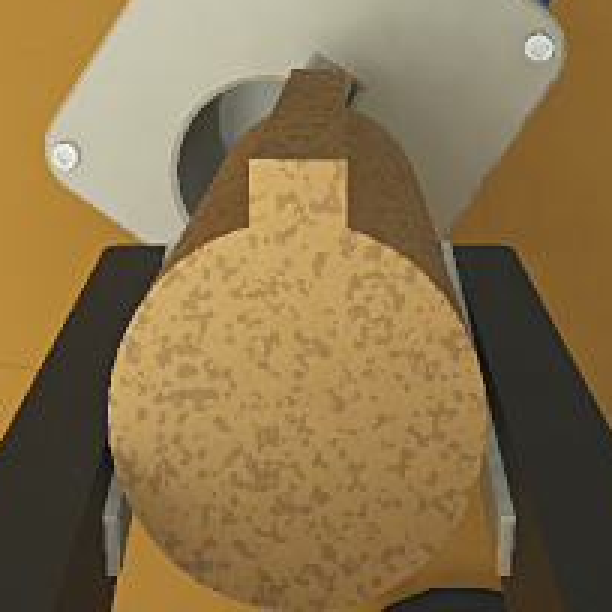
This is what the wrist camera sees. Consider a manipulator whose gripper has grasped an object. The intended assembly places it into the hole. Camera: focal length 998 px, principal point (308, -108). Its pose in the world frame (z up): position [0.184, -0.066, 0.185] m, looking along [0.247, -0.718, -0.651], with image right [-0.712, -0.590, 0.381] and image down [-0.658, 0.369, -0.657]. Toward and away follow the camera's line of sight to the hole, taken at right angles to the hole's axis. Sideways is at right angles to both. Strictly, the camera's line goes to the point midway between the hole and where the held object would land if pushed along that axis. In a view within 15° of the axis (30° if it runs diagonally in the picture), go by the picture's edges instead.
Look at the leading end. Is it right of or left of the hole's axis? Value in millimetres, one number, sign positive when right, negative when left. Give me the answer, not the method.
8.8
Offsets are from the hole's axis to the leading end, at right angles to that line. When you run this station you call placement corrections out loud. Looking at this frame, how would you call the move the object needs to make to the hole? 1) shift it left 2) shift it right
1
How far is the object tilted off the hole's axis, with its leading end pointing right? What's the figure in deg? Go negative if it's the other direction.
-2.1
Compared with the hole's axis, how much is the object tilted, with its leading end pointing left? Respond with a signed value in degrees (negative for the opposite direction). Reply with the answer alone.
2.1
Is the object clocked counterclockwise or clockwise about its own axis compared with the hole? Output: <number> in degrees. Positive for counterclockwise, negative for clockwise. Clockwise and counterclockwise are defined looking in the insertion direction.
33.4
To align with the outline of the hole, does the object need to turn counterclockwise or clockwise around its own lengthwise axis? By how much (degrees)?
clockwise, 33.4°
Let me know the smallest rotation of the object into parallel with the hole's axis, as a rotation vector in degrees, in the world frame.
[-8, -2, 0]
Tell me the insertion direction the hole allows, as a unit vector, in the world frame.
[0.19, -0.80, -0.57]
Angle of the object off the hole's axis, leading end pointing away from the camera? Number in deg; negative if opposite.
8.0
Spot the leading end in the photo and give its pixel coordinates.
(317, 207)
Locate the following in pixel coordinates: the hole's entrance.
(269, 176)
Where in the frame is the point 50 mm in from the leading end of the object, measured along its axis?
(304, 329)
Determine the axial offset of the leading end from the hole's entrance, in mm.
12.2 mm
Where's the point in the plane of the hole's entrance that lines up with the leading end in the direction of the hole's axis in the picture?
(325, 180)
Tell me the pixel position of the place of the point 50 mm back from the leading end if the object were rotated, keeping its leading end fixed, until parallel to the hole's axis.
(263, 385)
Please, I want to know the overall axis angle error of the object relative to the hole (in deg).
8.3°
